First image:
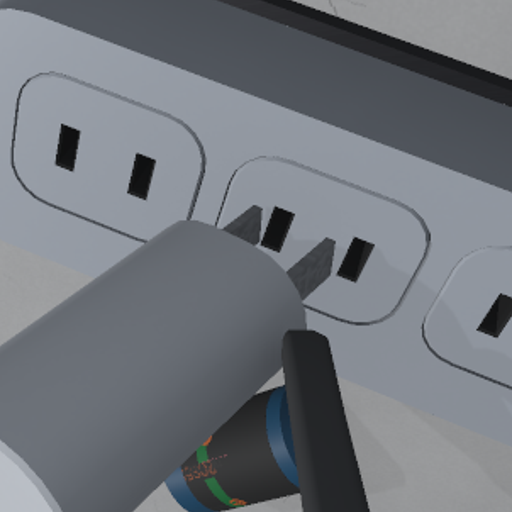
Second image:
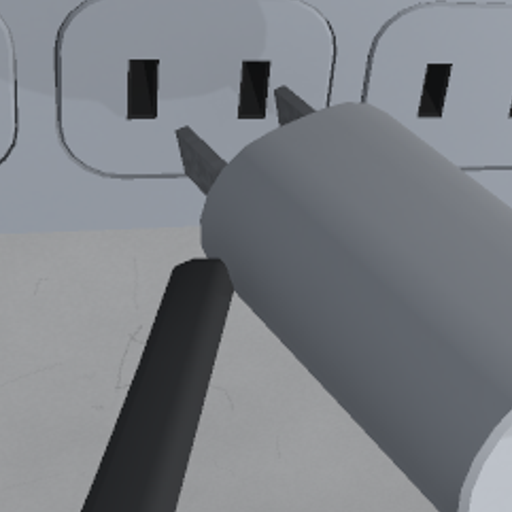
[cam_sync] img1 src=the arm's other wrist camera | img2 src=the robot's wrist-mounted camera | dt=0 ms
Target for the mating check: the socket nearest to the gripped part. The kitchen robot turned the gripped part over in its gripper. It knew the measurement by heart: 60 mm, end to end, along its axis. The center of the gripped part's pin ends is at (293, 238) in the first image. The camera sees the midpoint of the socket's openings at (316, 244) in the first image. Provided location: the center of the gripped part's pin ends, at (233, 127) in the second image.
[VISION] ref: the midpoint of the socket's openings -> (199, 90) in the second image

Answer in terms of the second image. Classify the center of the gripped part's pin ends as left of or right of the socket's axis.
right

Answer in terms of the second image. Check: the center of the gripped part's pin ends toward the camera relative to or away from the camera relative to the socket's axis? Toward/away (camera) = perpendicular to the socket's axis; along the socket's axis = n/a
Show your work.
The second image: leading end at (233, 127), socket at (199, 90)
The first image: leading end at (293, 238), socket at (316, 244)
Let g be the gap along the axis, d the offset away from the second image's camera, and s the offset to the right in the second image
s ≈ 2.8 mm
In the second image it looks 5.1 mm out along the axis: 0.54 g + 0.84 d - 0.02 s = 5.1
In the first image it looks 0.2 mm out along the axis: 0.61 g - 0.78 d + 0.17 s = 0.2
Solving: g = 4.1 mm, d = 3.5 mm
Answer: away

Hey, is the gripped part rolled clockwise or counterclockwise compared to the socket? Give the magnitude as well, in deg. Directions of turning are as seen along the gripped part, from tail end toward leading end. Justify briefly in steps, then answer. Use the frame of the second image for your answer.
Across its leading end, its midline runs from (178, 151) to (286, 105)
Matched to the socket, that would run from (177, 139) to (286, 116)
So it's rolled about 13° counterclockwise
Answer: counterclockwise, 13°

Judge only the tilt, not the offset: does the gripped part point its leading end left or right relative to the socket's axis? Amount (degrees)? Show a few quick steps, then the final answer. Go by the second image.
Leading end at (233, 127)
30 mm back along its center line: (380, 260)
If it were straight, that would be at (279, 297)
The difference has a component of 108.5 px right
At about 10.14 px/mm, that's 108.5 / 10.14 = 10.7 mm
Its tail end leans asin(10.7 / 30) = 21° that way, so its leading end points left
Answer: left, 21°
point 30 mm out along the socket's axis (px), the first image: (268, 377)
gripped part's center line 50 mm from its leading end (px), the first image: (52, 437)
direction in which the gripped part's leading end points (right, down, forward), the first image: [0.64, -0.49, 0.59]
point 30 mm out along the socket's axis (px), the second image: (237, 252)
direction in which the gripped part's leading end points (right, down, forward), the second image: [-0.64, -0.48, 0.60]
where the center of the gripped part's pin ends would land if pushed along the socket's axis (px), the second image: (228, 109)
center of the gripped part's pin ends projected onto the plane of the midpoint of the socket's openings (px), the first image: (299, 223)
